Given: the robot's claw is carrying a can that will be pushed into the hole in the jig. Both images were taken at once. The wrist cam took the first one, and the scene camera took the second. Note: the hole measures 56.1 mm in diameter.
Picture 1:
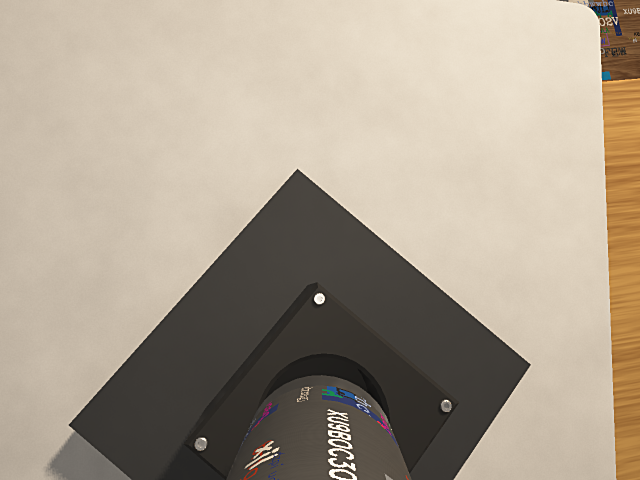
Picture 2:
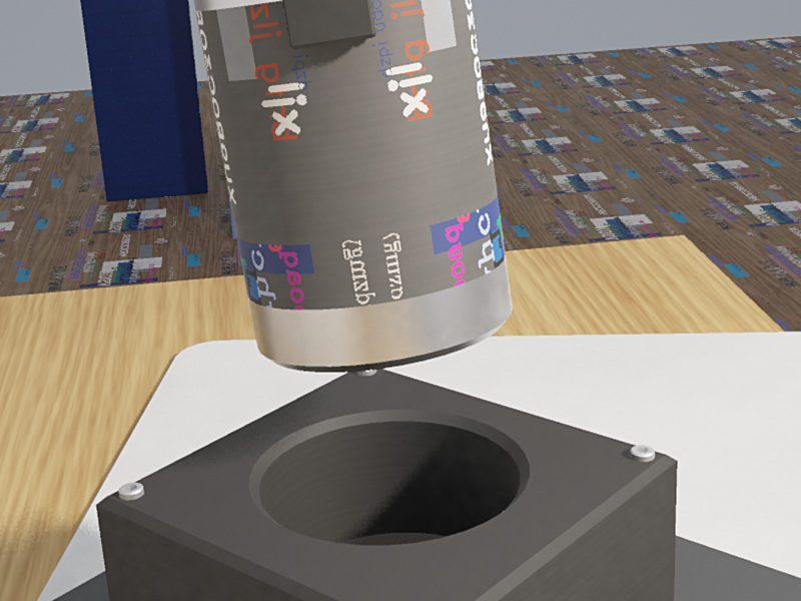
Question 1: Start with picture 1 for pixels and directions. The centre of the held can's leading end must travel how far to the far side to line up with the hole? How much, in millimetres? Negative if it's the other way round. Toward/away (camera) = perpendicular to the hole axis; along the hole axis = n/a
2.5

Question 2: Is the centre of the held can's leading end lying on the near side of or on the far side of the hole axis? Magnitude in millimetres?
2.5 mm to the near side

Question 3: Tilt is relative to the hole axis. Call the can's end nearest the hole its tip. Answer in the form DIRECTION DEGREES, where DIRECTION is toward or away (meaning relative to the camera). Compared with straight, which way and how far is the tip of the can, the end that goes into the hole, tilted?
toward 3.1

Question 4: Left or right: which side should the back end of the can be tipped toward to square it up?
Right

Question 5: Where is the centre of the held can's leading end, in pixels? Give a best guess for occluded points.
(320, 448)

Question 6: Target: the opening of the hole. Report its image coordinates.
(323, 423)

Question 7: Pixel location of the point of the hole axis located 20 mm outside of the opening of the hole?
(330, 440)

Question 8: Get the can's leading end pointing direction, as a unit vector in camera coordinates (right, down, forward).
[0.02, 0.04, 1.00]

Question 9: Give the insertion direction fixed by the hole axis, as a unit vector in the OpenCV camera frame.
[-0.10, 0.14, 0.99]

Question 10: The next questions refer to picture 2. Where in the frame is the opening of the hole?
(389, 471)

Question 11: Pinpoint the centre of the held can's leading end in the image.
(386, 333)

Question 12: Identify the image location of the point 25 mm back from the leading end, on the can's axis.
(367, 217)

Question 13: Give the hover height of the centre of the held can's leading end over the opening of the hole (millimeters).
29.7

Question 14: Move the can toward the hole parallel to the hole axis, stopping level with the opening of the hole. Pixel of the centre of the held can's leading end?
(393, 460)

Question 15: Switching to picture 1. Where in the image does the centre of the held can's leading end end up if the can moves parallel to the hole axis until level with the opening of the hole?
(312, 422)
